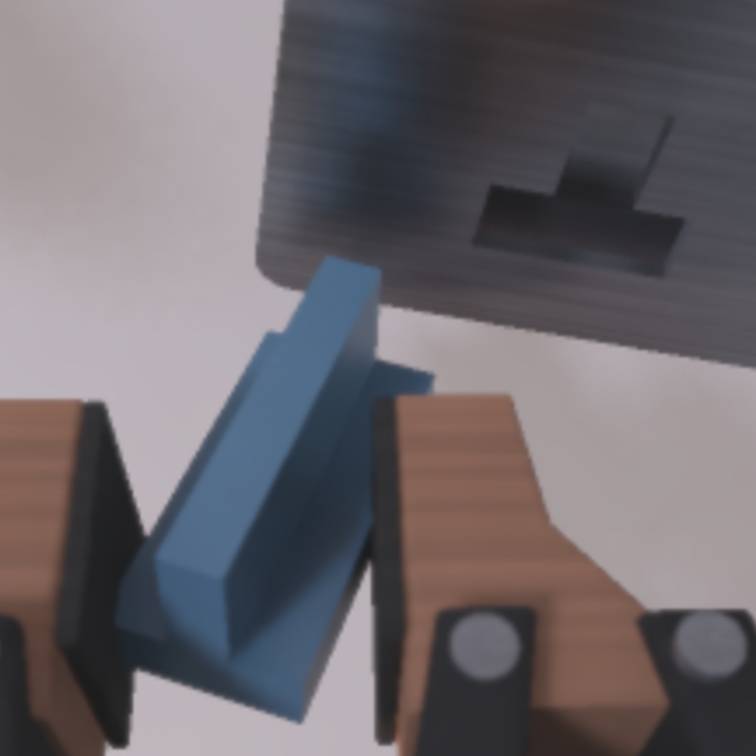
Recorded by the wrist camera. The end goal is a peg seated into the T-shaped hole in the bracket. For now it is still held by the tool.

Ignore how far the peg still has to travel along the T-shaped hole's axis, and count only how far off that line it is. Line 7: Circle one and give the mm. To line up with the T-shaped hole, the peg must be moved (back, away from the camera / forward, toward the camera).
Forward, toward the camera, 10.0 mm

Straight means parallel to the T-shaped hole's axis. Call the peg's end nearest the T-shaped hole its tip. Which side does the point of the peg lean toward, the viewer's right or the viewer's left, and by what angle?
The viewer's right, 13.3°

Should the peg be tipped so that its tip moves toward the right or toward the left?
Its tip should move toward the left.

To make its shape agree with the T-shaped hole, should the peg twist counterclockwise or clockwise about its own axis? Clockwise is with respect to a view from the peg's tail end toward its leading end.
clockwise

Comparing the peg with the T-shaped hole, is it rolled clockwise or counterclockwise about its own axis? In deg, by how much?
counterclockwise, 8.0°

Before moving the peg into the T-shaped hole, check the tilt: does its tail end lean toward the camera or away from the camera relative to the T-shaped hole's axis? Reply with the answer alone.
toward

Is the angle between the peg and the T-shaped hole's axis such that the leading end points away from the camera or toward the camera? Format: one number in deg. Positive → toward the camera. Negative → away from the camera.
-7.4
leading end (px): (351, 331)
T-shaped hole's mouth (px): (598, 191)
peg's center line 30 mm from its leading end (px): (228, 571)
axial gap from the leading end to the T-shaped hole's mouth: 10.2 mm
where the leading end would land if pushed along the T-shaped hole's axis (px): (361, 255)
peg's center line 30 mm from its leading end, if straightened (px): (314, 610)
